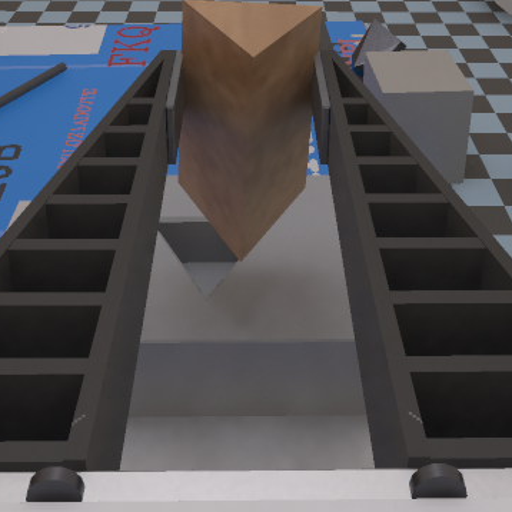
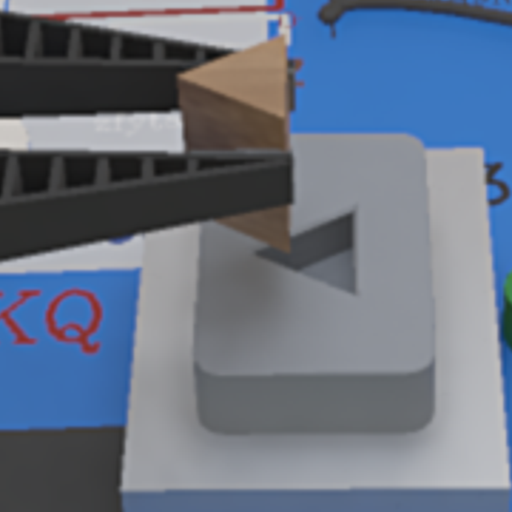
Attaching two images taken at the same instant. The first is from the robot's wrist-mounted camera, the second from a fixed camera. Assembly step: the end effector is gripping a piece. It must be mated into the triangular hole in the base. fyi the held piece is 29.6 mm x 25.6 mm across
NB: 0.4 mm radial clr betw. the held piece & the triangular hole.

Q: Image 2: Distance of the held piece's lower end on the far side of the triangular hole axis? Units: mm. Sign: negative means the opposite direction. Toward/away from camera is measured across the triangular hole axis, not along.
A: -7.4
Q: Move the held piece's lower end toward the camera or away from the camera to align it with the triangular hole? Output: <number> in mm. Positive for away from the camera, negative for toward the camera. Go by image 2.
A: 7.4
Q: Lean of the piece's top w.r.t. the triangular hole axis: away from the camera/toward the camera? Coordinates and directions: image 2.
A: Toward
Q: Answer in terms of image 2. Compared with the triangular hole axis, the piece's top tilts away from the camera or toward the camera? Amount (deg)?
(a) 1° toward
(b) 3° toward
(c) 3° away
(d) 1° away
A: b
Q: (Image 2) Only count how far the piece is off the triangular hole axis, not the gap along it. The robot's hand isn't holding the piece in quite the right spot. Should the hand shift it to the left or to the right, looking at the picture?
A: It should shift it to the right.
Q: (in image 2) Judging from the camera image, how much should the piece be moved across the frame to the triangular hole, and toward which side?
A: 15.6 mm toward the right
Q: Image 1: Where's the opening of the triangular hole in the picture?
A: (210, 241)
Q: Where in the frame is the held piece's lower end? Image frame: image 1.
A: (241, 208)
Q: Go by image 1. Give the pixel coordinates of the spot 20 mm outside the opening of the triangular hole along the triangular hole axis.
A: (208, 173)
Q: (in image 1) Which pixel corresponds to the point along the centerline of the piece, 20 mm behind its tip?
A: (246, 130)
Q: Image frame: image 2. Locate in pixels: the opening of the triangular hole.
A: (319, 249)
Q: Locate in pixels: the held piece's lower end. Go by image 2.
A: (256, 210)
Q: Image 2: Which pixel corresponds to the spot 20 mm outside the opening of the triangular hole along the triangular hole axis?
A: (318, 192)
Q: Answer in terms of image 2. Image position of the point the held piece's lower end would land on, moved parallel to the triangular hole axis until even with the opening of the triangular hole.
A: (259, 272)
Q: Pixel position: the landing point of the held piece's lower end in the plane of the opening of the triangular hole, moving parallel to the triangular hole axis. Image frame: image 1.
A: (241, 286)
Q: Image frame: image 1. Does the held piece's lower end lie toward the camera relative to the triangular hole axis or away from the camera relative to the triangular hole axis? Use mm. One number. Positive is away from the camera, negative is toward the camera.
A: -15.5
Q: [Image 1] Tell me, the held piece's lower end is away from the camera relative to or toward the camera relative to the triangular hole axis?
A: Toward
